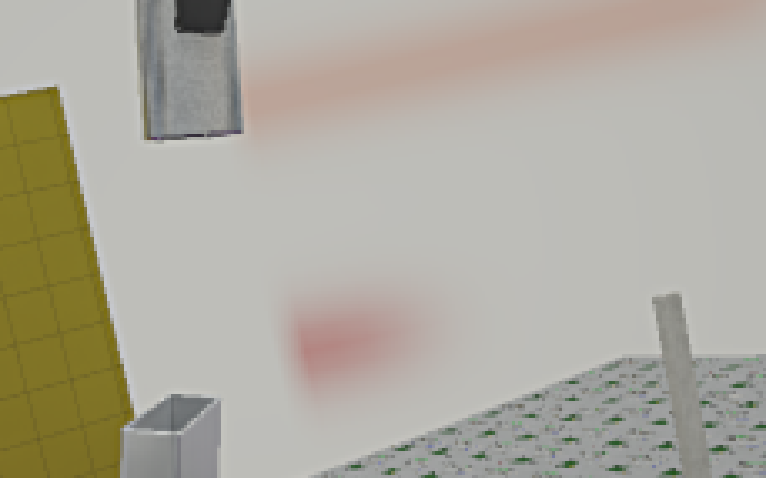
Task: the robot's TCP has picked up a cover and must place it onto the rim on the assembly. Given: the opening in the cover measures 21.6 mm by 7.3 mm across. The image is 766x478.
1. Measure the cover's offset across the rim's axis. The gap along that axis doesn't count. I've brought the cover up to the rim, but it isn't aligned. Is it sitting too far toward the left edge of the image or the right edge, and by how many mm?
The right edge, 0.7 mm
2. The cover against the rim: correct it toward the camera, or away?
toward the camera
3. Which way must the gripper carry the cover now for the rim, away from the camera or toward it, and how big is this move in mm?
Toward the camera, 4.8 mm.
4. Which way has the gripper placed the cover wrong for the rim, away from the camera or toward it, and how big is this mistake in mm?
Away from the camera, 4.8 mm.
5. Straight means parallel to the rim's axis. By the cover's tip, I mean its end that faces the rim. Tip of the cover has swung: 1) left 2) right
2
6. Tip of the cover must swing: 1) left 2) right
1
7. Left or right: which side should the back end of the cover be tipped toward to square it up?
Right
